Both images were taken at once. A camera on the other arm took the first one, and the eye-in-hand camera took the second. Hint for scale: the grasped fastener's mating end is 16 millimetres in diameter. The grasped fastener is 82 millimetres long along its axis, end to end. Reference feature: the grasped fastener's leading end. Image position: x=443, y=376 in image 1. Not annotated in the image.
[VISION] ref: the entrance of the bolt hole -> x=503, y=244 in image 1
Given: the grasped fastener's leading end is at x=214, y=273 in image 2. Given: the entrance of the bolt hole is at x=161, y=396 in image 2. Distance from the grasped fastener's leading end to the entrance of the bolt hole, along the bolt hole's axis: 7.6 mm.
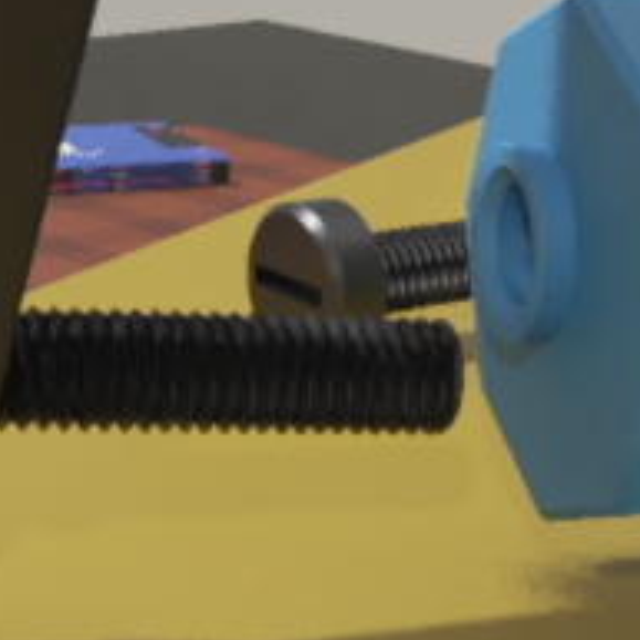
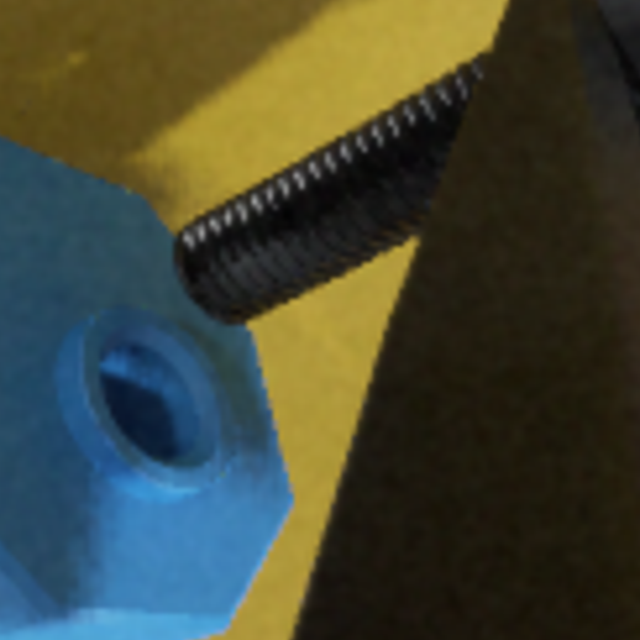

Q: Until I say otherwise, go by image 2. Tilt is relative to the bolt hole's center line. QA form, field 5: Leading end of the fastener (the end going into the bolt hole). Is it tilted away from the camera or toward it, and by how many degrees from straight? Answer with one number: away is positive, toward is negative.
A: 4.3°
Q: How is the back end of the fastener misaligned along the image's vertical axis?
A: Tilted down
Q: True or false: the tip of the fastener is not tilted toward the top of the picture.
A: False
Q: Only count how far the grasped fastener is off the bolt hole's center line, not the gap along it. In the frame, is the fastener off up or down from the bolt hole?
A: up
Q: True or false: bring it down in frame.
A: True
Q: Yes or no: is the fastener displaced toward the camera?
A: No
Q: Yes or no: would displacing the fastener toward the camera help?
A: Yes
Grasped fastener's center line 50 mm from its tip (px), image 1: x=69, y=369
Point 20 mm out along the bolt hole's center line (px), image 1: x=358, y=249
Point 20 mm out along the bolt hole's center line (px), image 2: x=273, y=339
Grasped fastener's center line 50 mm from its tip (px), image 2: x=507, y=112
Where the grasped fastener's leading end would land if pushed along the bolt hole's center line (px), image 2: x=176, y=294
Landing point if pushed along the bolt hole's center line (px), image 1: x=496, y=373
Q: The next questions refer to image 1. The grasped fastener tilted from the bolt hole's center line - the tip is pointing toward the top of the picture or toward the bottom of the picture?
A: Down
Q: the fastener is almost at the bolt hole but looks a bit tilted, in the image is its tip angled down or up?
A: its tip is angled down.
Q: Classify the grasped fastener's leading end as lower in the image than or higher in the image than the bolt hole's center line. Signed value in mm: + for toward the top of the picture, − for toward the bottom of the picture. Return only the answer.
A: -17.1
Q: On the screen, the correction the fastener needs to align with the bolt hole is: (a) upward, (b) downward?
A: (a) upward
